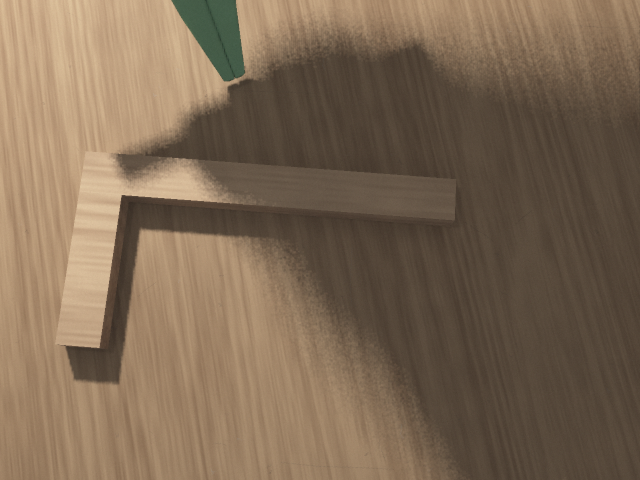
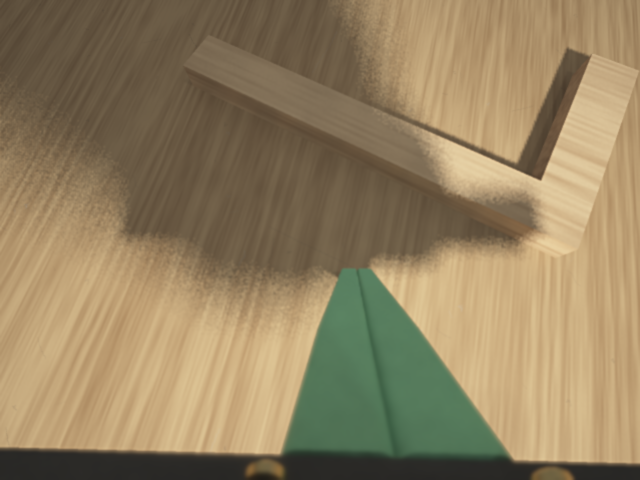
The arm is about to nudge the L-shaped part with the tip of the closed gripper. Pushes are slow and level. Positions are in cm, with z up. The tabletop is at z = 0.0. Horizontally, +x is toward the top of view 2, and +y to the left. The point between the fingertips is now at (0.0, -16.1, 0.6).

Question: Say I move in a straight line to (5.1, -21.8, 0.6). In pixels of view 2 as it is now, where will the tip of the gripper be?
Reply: (501, 143)

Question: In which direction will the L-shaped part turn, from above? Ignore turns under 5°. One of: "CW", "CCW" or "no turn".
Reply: CCW
